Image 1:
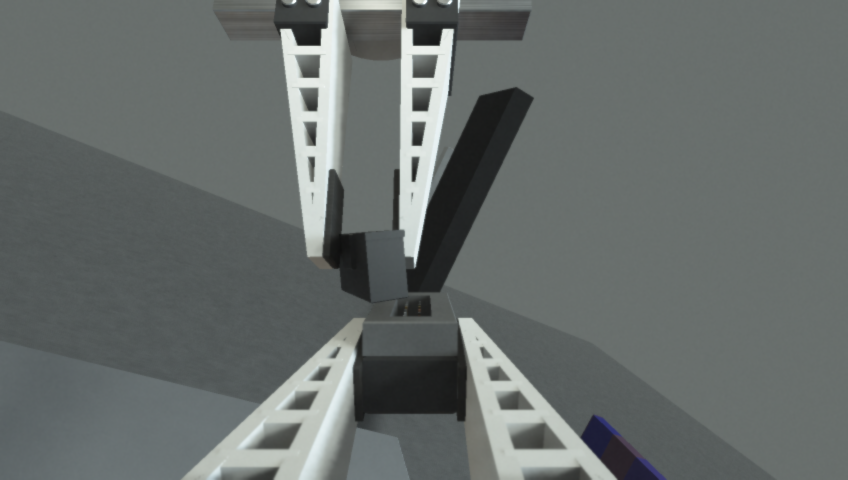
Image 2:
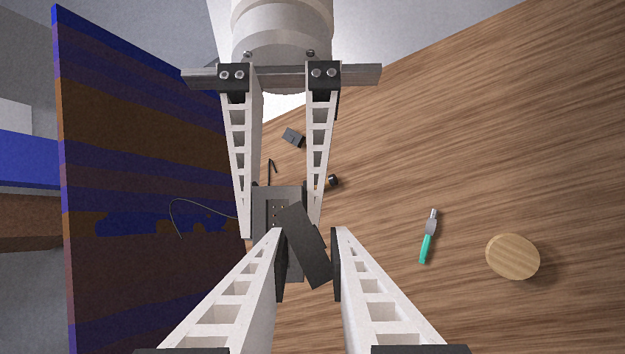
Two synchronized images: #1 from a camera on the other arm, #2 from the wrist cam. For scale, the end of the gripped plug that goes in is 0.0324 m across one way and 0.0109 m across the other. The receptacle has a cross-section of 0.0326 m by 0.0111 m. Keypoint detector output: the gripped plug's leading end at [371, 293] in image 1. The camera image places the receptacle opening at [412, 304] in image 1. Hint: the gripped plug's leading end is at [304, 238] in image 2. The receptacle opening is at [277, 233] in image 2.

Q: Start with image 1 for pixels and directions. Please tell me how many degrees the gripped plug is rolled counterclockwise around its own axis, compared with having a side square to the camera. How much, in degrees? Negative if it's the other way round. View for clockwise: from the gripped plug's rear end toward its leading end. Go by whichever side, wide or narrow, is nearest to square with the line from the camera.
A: +17
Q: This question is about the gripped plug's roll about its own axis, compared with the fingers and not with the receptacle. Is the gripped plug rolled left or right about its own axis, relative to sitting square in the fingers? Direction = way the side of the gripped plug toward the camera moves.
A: Right
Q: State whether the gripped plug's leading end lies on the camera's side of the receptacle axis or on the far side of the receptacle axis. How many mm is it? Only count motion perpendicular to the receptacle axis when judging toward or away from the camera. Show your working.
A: Leading end at [371, 293], receptacle at [412, 304]
Gap along the axis ≈ 2.9 mm
Pushed straight in, it lands at [371, 303]
Its miss has a component of 1.9 px away from the camera
Scale that way ≈ 0.62 px/mm
Offset = 1.9 / 0.62 = 3.1 mm
Answer: 3.1 mm to the far side
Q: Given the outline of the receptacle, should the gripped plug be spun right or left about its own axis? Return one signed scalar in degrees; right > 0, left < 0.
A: -25
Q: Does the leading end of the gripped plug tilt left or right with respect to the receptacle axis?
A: Right
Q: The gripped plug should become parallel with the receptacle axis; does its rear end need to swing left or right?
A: Right
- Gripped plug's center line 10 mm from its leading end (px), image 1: [368, 261]
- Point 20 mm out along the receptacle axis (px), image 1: [412, 238]
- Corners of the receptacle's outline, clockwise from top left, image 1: [397, 295], [430, 295], [431, 316], [389, 316]
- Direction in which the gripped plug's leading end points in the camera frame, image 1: [0.08, 1.00, 0.04]
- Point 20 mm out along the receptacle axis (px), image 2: [271, 239]
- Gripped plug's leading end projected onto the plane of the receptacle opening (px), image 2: [304, 237]
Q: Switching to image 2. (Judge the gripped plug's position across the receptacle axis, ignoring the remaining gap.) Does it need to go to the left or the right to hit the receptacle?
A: left
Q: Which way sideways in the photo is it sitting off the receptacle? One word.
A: right
